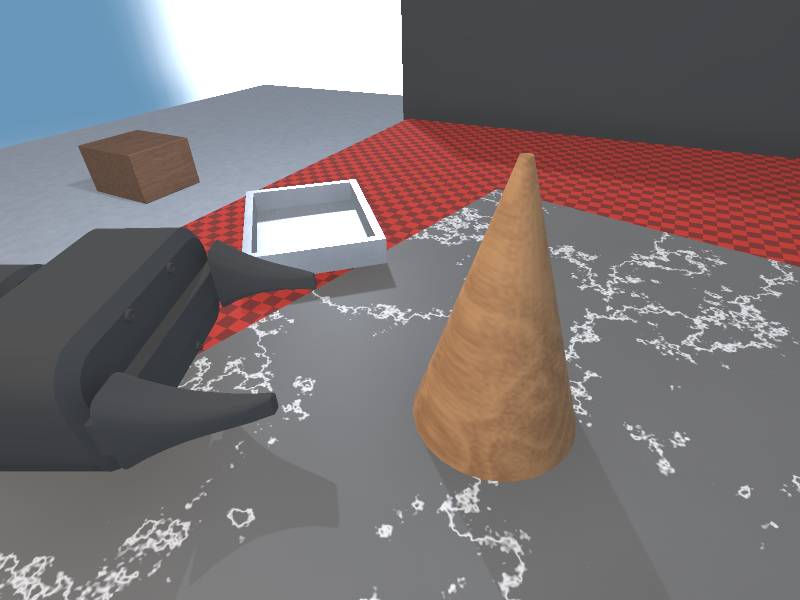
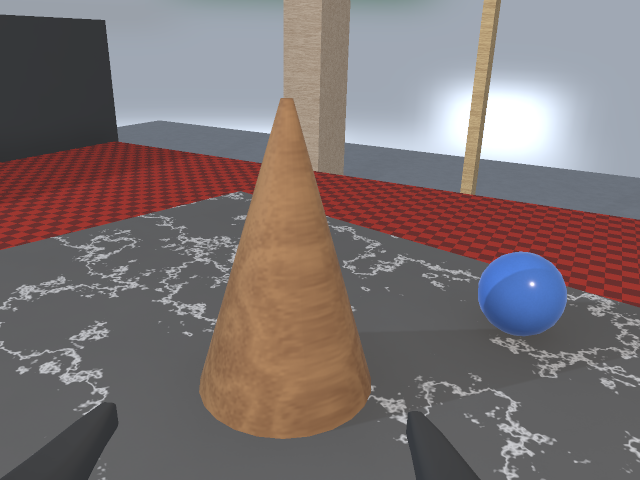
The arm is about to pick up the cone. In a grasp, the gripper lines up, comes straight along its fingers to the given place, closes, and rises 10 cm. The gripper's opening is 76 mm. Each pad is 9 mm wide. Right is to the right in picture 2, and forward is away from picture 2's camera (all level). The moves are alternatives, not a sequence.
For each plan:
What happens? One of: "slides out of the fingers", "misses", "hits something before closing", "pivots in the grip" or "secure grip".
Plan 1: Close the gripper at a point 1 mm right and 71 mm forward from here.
slides out of the fingers
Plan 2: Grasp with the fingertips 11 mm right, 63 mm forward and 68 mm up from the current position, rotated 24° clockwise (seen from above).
misses
